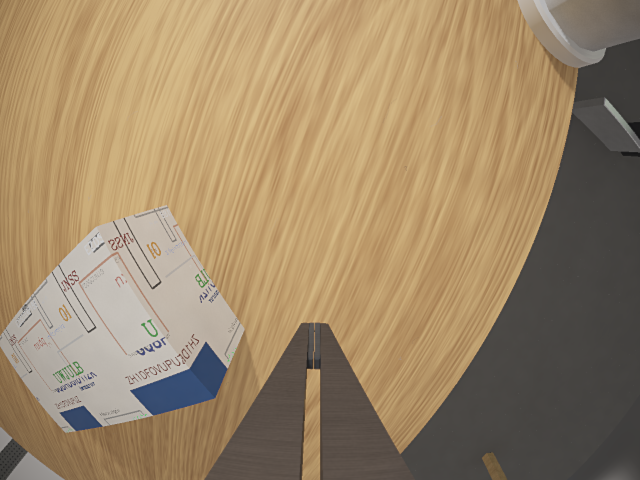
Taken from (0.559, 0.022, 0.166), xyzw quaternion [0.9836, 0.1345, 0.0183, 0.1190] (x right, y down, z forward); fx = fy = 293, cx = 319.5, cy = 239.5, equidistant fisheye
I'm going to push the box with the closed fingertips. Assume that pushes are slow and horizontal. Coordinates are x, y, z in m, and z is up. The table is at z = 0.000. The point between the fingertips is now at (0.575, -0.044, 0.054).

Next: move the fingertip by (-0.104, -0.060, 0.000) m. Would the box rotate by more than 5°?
No

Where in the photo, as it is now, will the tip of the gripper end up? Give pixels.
(115, 356)
